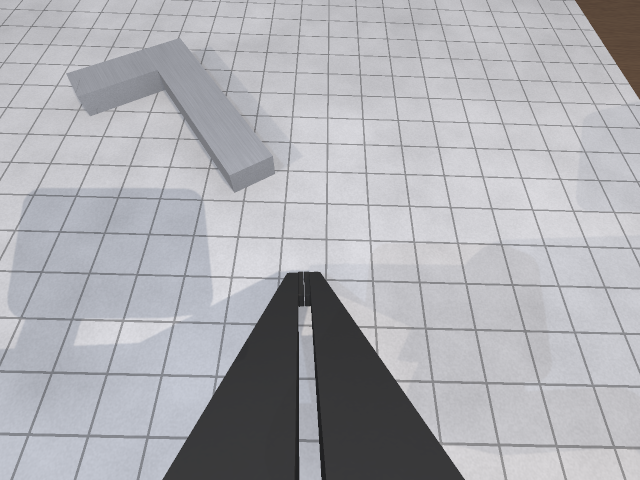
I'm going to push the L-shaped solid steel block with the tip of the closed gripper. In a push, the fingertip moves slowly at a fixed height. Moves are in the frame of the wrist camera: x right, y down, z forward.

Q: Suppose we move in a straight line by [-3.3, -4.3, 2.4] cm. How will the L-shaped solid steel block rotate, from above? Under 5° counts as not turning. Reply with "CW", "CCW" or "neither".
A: neither
